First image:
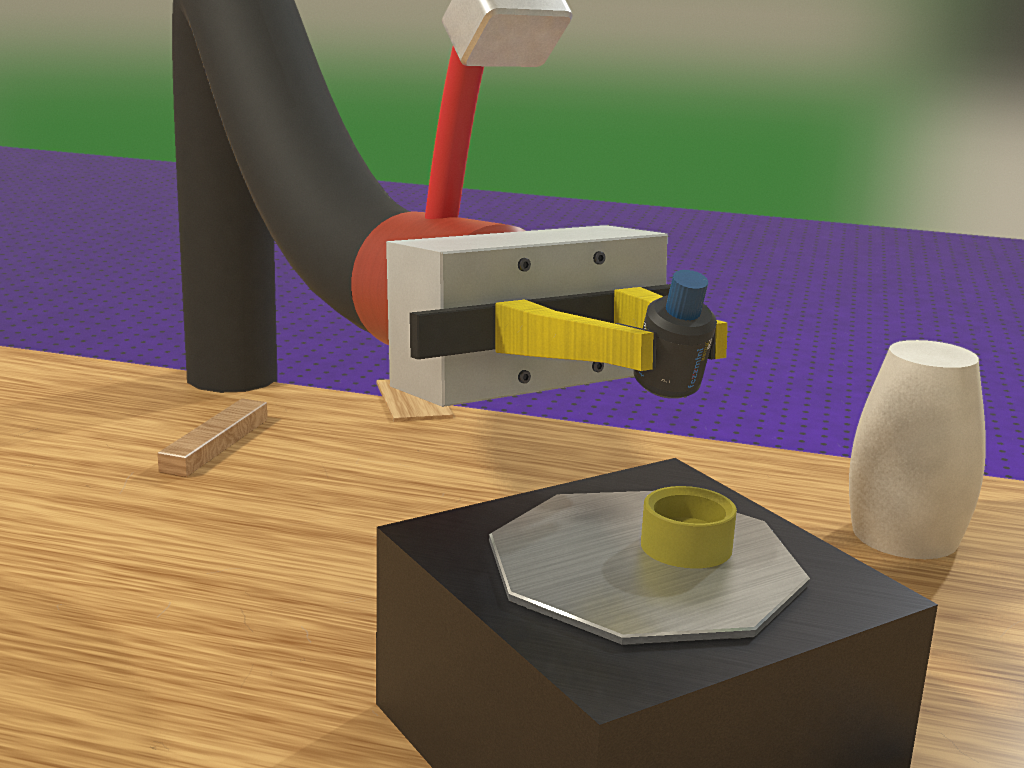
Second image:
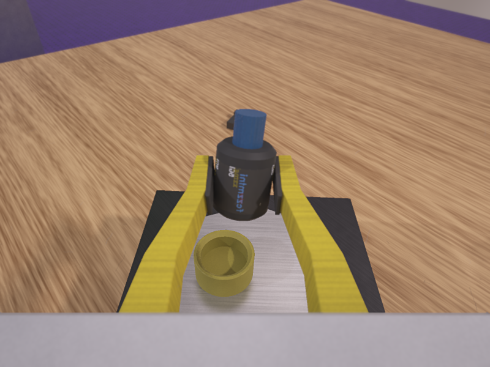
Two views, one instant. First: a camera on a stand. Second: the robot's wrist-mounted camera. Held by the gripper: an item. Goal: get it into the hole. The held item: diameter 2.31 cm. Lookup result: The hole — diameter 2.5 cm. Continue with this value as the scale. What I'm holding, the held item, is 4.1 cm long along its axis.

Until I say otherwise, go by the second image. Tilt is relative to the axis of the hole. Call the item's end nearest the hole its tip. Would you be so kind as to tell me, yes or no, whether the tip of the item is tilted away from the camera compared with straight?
No
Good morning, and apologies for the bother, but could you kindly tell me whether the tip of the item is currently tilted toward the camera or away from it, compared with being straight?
Toward
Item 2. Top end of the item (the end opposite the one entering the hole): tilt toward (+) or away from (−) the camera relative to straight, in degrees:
-16°
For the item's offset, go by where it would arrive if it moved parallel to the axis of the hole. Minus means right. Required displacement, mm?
7 mm
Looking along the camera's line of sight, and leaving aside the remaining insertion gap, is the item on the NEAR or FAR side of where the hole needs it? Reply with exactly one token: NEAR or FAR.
NEAR
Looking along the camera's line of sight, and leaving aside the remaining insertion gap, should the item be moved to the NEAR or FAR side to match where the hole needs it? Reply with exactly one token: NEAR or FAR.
FAR
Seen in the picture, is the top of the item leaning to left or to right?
right
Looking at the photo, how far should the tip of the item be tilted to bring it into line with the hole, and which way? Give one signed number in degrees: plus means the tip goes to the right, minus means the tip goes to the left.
5°
